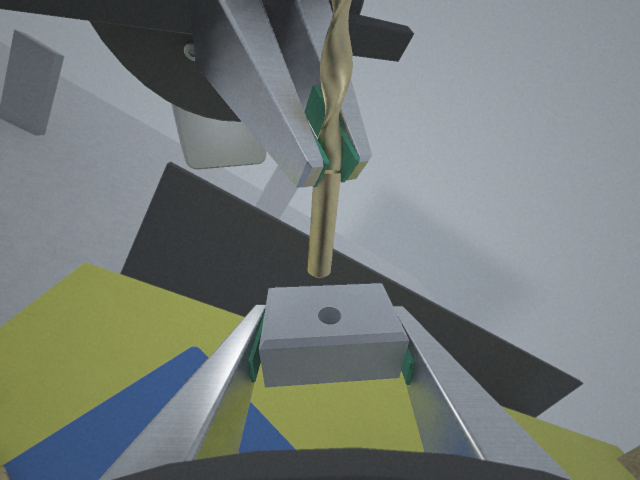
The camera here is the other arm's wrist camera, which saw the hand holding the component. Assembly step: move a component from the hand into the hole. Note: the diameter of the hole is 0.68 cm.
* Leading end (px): (318, 272)
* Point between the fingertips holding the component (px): (336, 174)
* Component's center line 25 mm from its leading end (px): (326, 186)
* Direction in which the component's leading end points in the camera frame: [-0.07, 0.89, 0.44]
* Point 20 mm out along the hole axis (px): (331, 257)
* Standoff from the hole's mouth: 0.011 m
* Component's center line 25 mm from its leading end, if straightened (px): (319, 186)
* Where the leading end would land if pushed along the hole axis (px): (318, 302)
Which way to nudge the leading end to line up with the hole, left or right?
Right
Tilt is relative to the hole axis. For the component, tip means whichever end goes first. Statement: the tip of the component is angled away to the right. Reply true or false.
false
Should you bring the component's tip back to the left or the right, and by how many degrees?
The right, 4°
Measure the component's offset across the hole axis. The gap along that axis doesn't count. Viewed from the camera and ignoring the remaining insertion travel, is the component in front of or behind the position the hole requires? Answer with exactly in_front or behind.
behind
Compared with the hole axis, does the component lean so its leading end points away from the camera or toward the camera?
Toward
